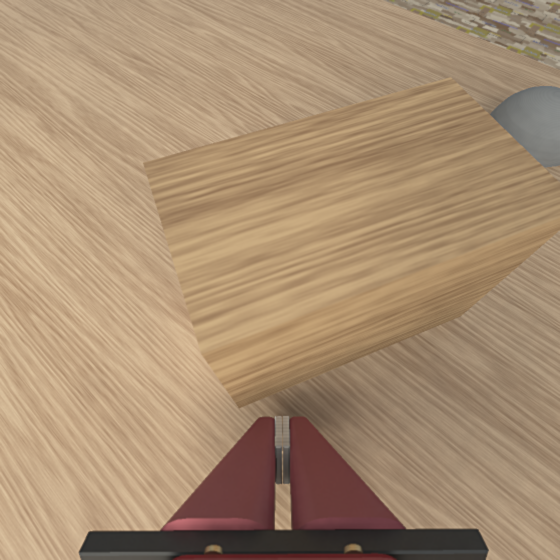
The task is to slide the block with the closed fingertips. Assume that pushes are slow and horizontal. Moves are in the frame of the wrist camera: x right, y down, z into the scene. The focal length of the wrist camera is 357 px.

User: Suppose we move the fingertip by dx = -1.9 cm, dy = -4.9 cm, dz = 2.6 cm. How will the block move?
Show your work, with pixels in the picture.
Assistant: The push goes from [282, 433] to [239, 300].
In the picture, it goes mostly up.
The center of mass is at [336, 256]. Projected to the push's height, it's at [328, 289].
The push's line passes left of the center of mass.
Pushing up, left of the center of mass, turns it clockwise.
Answer: It slides, and turns clockwise by about 35° (seen from above).
